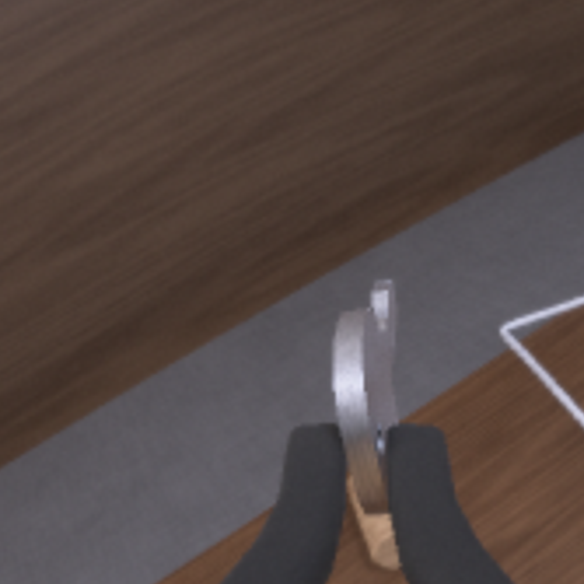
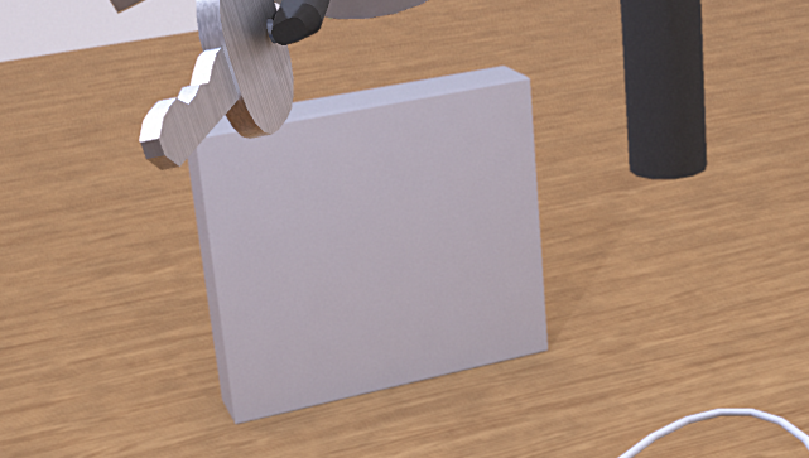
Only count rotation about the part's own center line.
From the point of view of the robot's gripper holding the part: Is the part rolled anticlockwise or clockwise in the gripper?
anticlockwise
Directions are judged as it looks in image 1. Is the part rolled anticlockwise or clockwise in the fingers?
anticlockwise
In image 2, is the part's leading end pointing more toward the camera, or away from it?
toward
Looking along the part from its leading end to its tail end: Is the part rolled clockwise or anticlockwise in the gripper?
clockwise
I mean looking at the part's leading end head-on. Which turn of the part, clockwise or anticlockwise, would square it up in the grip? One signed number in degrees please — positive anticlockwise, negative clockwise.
+11
